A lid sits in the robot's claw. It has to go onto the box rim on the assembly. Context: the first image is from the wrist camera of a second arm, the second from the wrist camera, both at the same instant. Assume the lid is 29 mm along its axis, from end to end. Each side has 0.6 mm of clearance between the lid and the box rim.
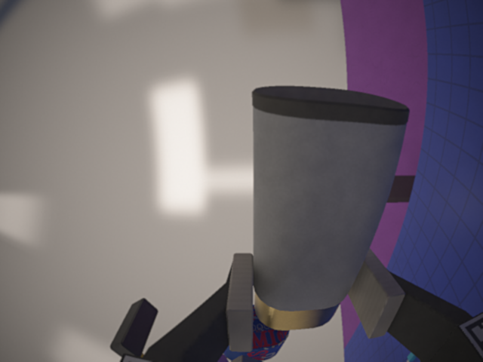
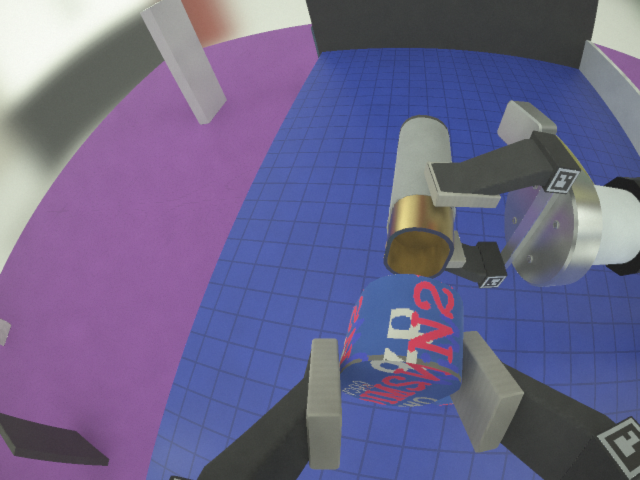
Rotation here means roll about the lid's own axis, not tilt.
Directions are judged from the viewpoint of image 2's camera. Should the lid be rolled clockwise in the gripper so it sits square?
No
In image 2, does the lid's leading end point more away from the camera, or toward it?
Away
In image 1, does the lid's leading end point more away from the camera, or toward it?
Toward
